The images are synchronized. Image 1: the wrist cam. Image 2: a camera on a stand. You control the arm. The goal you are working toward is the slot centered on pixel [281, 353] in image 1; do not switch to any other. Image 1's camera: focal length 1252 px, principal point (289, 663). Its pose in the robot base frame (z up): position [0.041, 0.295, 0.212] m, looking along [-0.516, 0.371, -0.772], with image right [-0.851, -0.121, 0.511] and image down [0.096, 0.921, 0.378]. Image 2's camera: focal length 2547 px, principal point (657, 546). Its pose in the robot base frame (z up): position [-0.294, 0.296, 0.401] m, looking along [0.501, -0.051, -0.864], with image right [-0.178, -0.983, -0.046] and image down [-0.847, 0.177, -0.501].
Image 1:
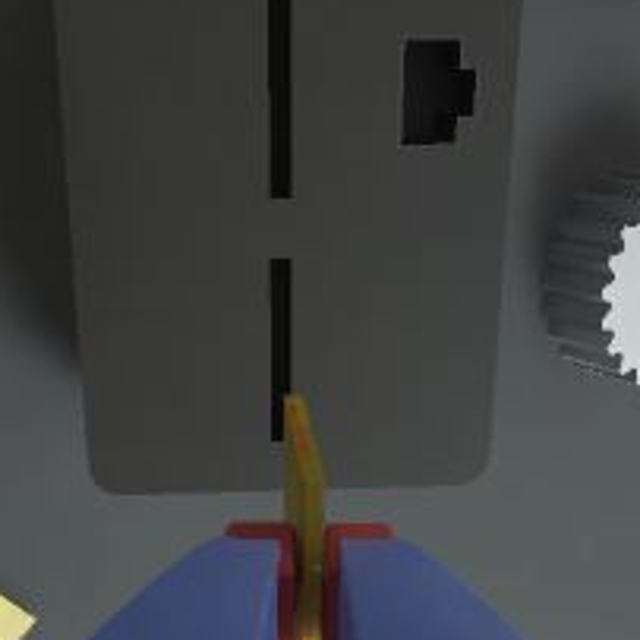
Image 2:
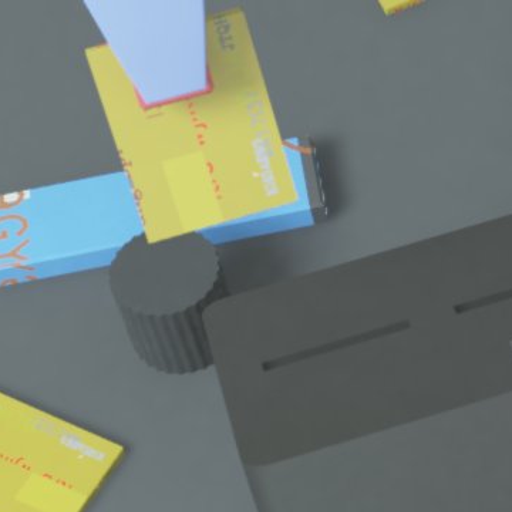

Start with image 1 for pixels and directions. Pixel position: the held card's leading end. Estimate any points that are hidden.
(292, 493)

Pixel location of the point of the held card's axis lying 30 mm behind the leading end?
(310, 587)

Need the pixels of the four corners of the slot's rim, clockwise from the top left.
(270, 259), (291, 258), (291, 441), (271, 441)

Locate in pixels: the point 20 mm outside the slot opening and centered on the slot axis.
(294, 388)

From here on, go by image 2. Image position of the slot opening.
(336, 345)

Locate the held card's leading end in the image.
(223, 220)

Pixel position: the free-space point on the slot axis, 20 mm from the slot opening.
(304, 237)

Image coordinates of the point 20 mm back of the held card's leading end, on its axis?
(187, 103)

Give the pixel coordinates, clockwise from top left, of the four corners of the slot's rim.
(261, 363), (408, 319), (411, 327), (263, 371)

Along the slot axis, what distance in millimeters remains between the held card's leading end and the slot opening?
26.3 mm

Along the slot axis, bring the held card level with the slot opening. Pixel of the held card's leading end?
(268, 362)

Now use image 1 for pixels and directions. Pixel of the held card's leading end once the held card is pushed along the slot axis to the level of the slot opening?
(275, 433)

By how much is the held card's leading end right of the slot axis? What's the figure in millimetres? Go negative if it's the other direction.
-0.9

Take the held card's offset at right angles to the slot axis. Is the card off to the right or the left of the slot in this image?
The left

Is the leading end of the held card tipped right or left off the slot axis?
Right

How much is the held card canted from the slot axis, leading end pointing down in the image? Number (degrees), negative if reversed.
0

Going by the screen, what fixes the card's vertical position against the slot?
Bring it higher

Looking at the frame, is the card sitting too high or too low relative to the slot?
Too low
